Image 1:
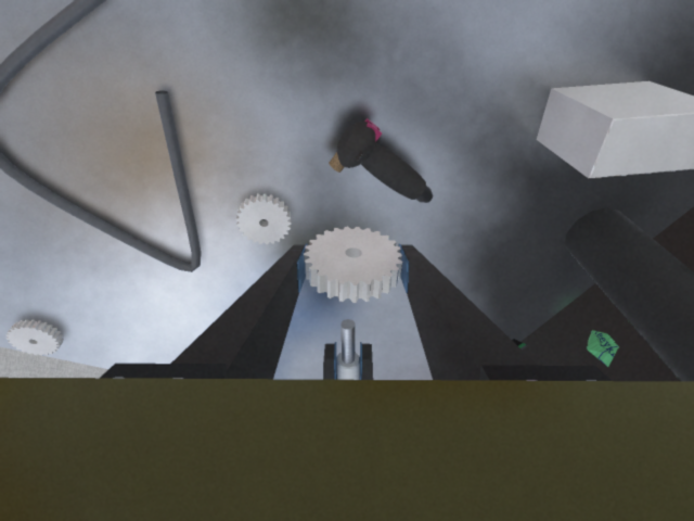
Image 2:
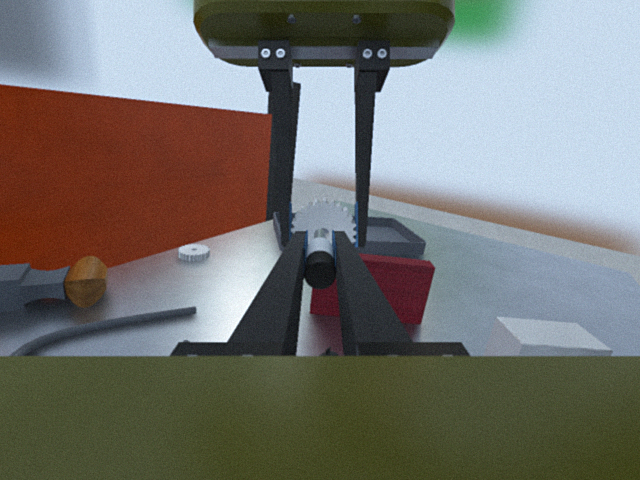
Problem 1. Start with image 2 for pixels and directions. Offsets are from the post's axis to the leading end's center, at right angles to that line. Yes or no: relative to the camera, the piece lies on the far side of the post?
Yes
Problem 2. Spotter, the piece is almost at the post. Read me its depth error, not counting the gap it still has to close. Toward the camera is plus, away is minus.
-6 mm
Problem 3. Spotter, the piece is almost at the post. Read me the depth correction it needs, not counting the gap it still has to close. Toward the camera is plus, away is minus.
+6 mm
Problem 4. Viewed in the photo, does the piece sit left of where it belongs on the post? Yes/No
No
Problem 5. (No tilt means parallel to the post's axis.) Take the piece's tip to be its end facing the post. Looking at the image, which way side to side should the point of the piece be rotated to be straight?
Right
